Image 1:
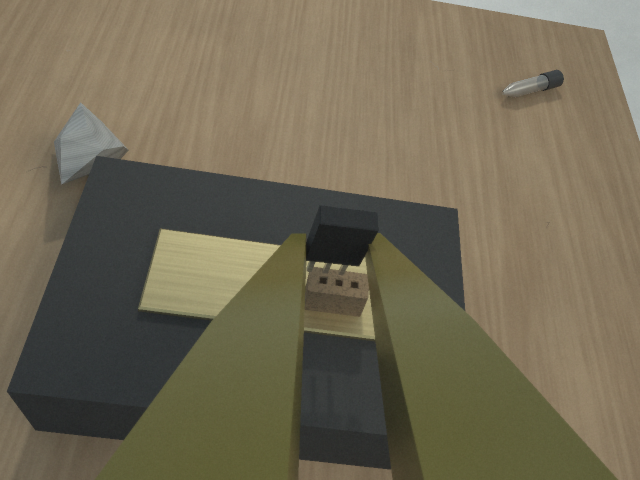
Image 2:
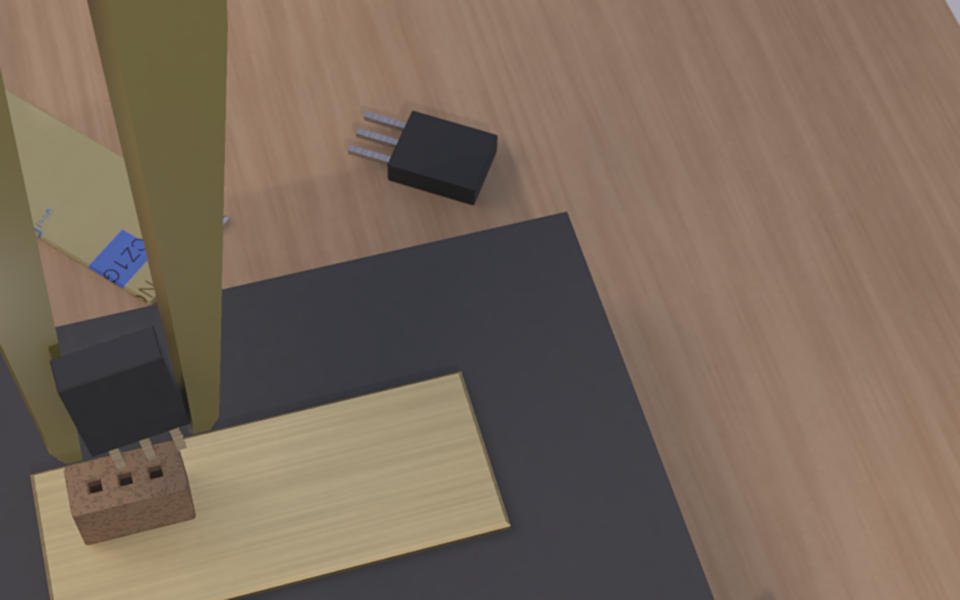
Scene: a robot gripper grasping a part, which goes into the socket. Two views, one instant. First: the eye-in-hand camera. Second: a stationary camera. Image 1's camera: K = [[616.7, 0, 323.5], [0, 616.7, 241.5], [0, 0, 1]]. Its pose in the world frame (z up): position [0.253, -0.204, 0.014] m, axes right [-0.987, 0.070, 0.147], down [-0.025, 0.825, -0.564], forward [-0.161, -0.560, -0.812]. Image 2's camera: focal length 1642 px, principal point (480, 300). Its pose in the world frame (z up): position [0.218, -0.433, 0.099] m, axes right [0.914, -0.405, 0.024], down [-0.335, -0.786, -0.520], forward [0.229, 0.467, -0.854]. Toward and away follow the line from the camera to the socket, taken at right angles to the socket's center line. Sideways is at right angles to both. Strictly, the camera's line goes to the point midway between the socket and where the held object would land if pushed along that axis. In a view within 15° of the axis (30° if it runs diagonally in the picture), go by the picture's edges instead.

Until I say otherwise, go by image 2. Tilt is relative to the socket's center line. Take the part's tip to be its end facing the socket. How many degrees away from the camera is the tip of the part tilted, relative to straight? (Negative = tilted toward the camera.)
-4°
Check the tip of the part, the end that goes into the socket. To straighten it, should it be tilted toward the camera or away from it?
Away from it
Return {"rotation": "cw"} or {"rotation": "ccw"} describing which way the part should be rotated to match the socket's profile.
{"rotation": "cw"}
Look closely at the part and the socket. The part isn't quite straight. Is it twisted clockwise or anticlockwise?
anticlockwise
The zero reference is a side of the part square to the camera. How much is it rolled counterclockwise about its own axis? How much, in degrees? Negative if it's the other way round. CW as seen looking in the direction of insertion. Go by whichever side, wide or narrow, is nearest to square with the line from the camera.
-8
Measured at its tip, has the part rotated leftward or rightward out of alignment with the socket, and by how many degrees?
Rightward, 3°
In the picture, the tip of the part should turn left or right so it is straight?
left
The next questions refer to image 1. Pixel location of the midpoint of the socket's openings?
(339, 282)
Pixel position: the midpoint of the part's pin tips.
(325, 271)
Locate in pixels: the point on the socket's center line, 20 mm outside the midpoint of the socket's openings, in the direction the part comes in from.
(350, 247)
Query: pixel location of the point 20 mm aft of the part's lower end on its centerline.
(339, 238)
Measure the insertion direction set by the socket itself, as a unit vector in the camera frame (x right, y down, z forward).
[-0.15, 0.56, 0.81]
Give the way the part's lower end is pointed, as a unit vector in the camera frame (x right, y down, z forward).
[-0.21, 0.51, 0.84]
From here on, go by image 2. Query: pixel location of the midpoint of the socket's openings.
(125, 478)
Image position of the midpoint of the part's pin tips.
(151, 455)
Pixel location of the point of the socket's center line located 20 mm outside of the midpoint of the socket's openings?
(104, 424)
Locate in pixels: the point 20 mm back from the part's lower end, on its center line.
(123, 395)
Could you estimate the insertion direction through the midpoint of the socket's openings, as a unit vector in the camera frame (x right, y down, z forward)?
[-0.02, 0.52, 0.85]
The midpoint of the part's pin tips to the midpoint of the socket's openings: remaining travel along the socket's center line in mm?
5.5 mm
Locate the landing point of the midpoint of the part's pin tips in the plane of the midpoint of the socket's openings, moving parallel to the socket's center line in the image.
(156, 470)
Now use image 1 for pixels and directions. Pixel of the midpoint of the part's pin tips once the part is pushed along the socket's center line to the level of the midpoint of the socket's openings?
(322, 280)
